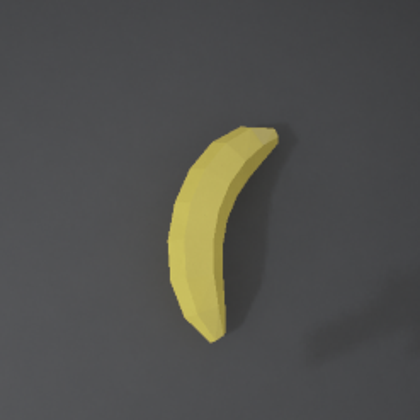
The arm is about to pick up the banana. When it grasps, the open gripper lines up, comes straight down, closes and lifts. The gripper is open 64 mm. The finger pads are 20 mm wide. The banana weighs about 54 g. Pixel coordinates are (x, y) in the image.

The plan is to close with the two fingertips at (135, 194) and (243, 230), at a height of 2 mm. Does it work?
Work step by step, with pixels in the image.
Way in: clear.
The fingers overlap it by 23 mm from their tips.
Width at the pads: 30 mm
Once gripped, the pads press on it head-on.
Weight: about 54 g
Center of mass: (213, 215), 7 mm horizontally from the middle of where it's gripped
The pads can hold that.
Answer: Yes.
